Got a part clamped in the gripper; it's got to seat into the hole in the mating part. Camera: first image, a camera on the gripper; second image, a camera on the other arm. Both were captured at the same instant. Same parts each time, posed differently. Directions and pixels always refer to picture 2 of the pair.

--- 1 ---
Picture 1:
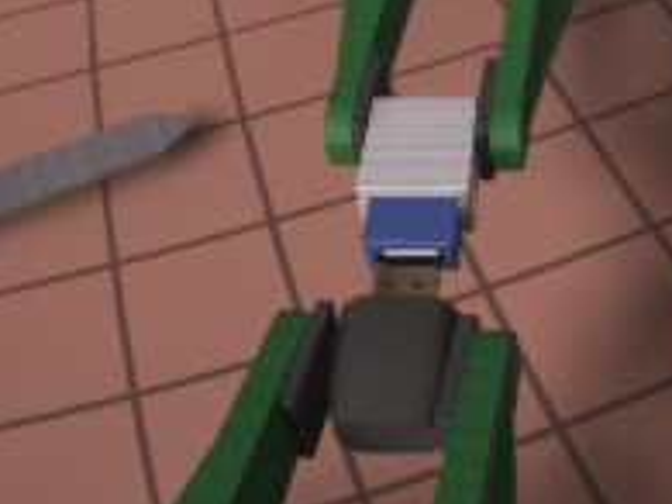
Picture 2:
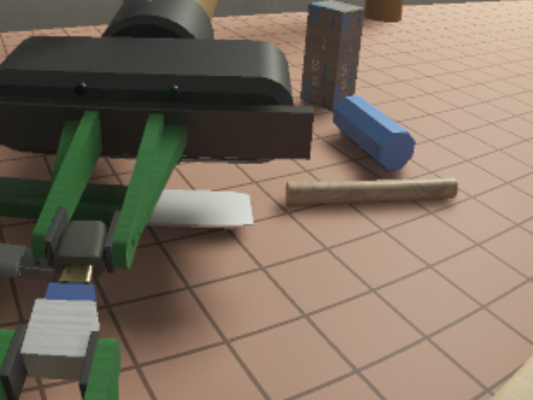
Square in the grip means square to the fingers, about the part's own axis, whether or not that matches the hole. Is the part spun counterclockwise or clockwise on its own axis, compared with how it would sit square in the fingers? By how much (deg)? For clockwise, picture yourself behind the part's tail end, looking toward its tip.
0°
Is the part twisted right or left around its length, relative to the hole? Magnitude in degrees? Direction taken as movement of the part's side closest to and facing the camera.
0°
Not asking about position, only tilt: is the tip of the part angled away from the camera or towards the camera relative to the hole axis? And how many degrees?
0°

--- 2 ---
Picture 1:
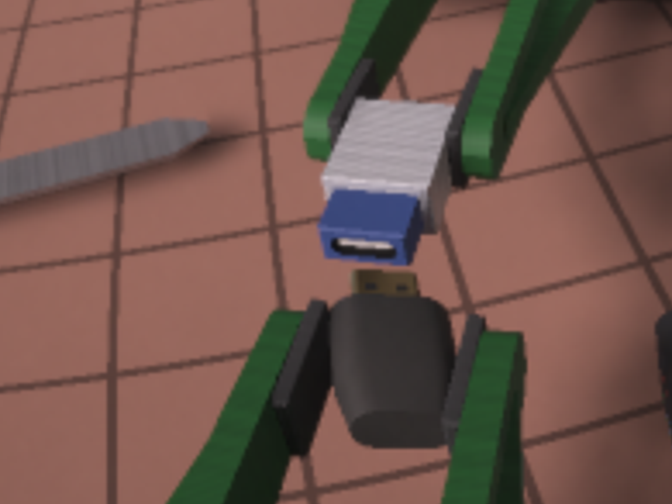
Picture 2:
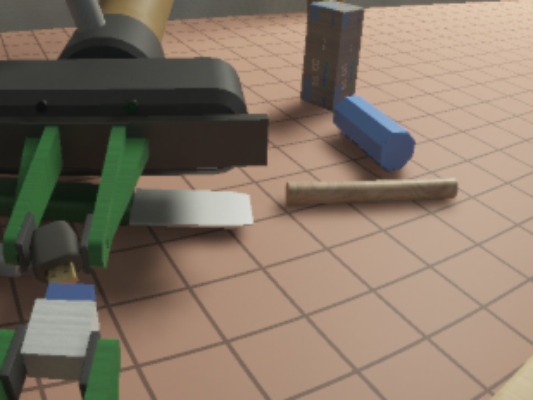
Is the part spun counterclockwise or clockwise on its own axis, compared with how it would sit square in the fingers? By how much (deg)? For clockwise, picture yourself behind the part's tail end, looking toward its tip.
Clockwise, 14°
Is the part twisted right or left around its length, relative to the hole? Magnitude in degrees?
Left, 14°
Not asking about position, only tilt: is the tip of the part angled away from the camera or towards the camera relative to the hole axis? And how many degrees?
Towards, 6°

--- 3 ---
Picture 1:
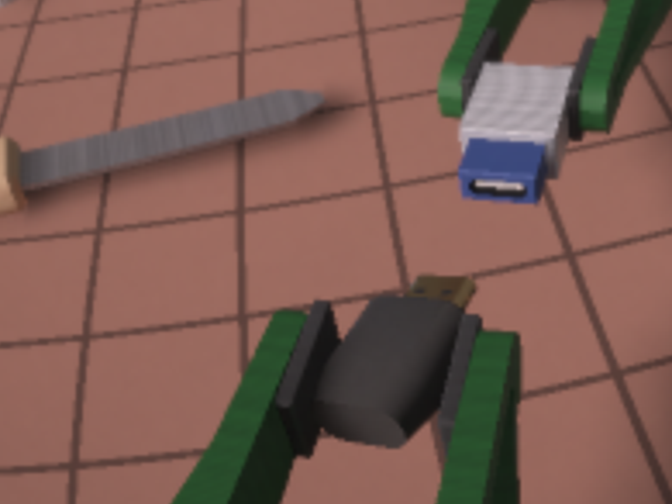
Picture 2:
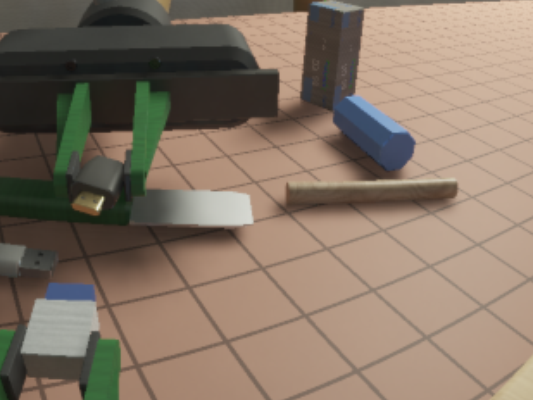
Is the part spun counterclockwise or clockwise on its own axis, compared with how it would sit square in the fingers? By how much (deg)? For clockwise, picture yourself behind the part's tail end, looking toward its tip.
Counterclockwise, 13°
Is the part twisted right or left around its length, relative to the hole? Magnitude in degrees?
Right, 13°
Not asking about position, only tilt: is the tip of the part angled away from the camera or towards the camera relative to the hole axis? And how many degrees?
Away, 4°

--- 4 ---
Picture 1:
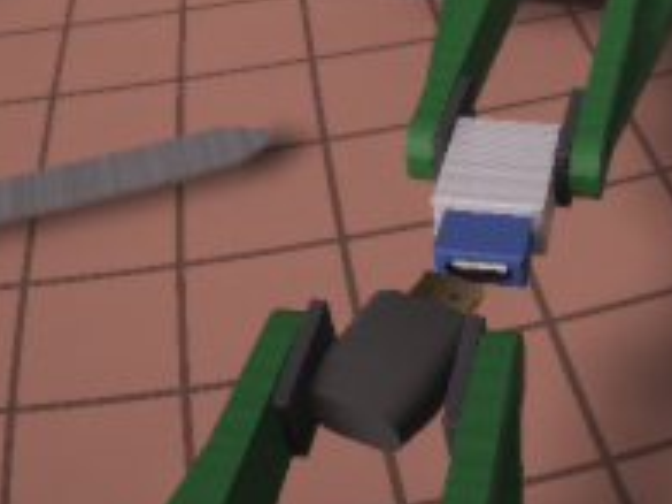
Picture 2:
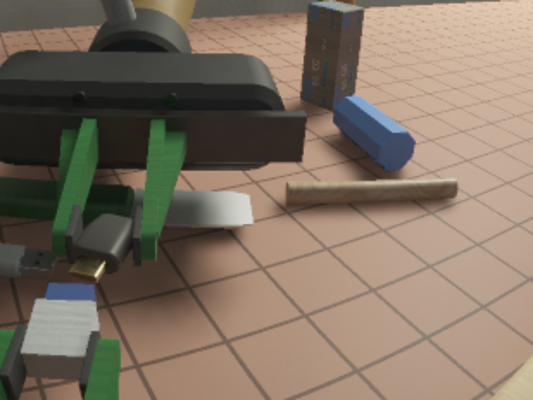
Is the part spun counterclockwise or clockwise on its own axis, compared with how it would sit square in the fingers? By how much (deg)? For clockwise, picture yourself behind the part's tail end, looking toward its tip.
0°
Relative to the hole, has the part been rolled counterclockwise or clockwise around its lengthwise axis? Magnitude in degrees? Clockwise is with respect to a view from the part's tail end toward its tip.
Counterclockwise, 2°
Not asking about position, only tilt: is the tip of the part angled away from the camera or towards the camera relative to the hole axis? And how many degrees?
Away, 5°

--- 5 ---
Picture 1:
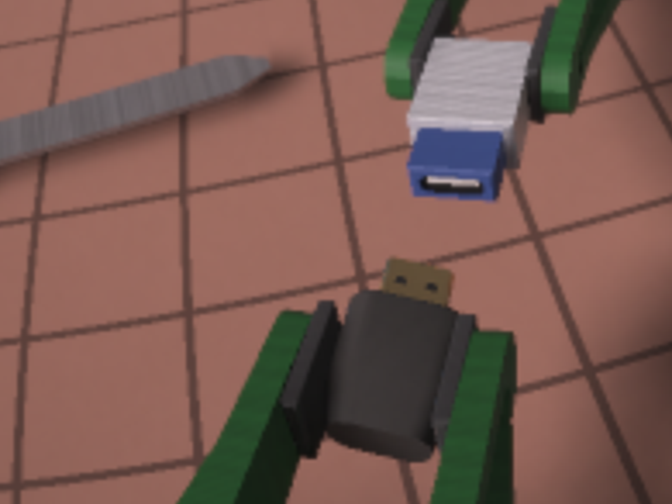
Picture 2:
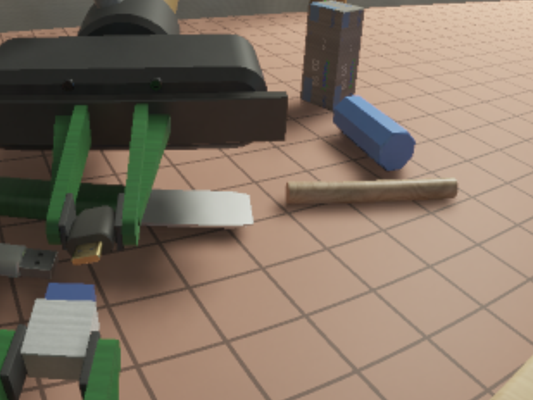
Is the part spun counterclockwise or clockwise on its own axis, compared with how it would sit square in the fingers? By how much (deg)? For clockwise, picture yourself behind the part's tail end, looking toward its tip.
Clockwise, 13°
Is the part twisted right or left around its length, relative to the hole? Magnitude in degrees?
Left, 13°
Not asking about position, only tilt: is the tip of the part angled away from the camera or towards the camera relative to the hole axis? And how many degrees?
Towards, 5°

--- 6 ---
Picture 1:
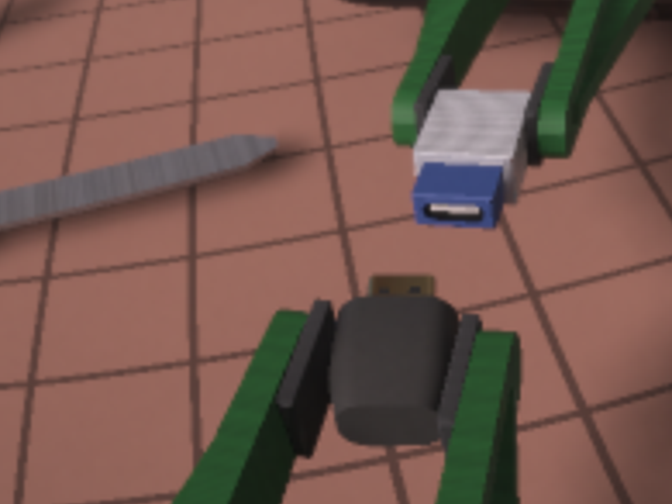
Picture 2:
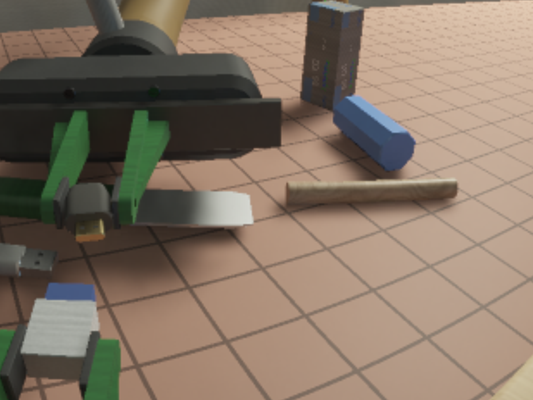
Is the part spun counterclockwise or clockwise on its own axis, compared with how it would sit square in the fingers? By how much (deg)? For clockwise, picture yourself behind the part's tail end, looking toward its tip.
0°
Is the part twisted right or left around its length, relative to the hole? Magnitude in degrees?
Left, 1°
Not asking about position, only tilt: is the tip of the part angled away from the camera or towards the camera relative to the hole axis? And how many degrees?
Towards, 3°
